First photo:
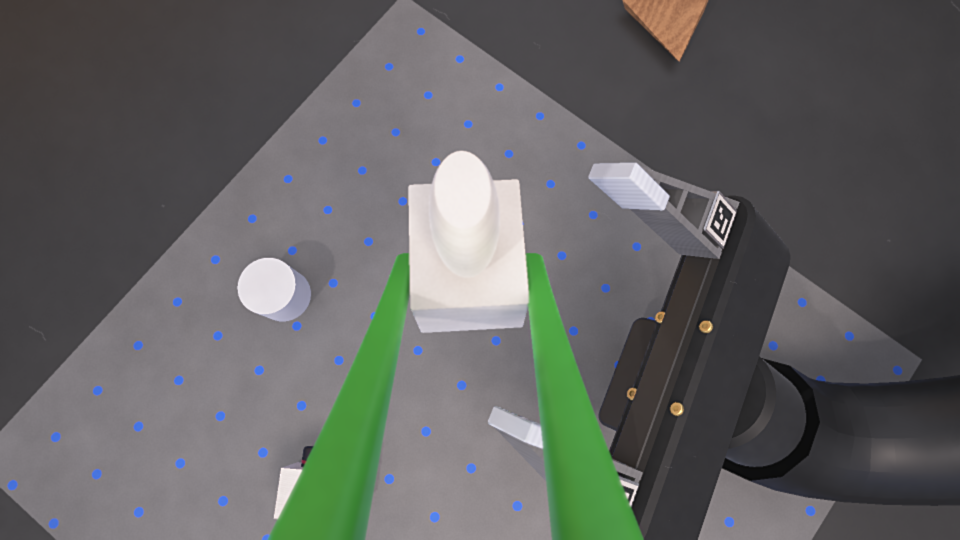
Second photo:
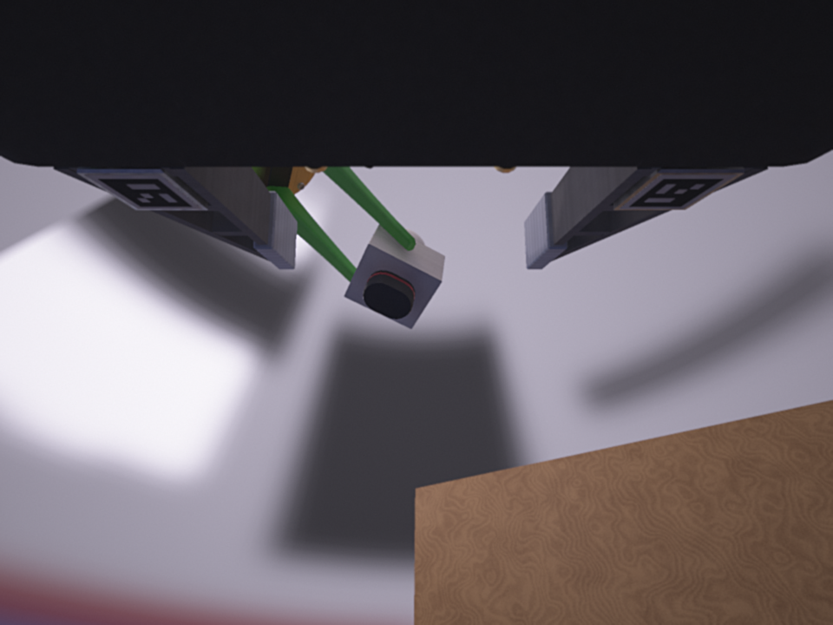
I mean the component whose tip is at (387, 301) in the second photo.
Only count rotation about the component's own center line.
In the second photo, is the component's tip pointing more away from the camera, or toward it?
toward
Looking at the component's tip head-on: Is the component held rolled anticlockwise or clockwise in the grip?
clockwise
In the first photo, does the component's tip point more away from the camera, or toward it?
away
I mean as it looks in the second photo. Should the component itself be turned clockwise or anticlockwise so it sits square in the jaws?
anticlockwise
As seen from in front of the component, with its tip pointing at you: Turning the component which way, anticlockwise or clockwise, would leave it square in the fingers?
anticlockwise
